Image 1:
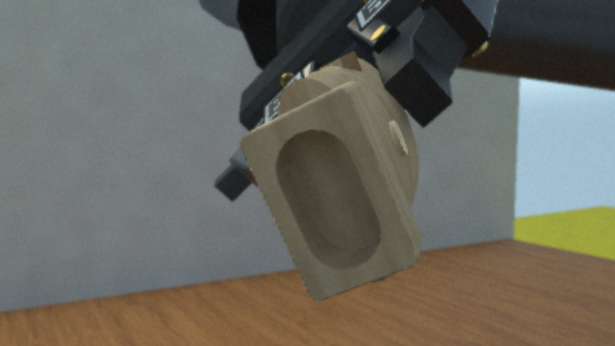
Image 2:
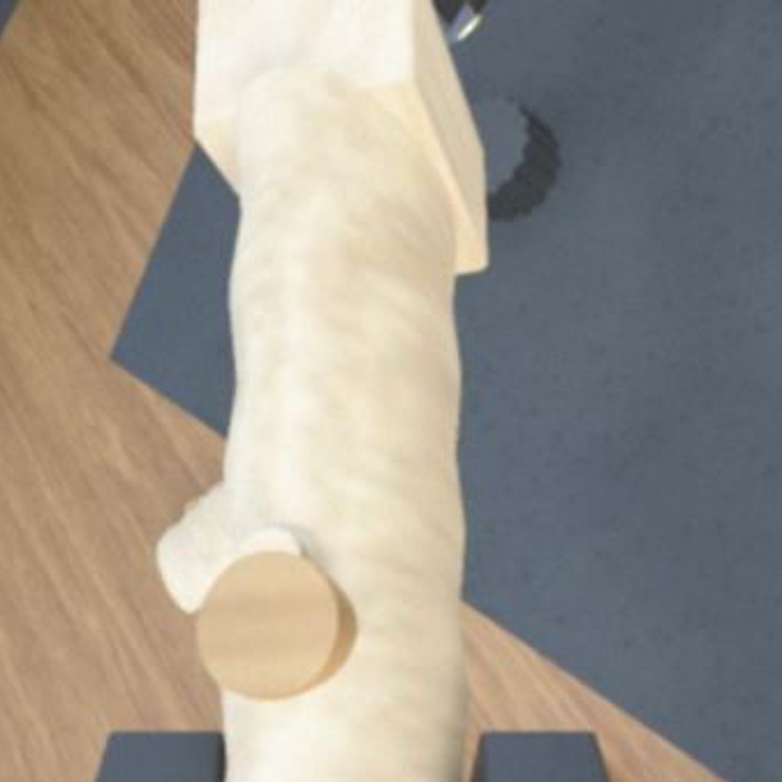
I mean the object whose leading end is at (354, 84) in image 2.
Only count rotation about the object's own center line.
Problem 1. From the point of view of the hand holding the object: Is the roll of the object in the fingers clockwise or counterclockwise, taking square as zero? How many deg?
Counterclockwise, 18°

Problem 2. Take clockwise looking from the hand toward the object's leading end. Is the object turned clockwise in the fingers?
No

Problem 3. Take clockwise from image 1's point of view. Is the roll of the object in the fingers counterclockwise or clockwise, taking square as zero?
Clockwise
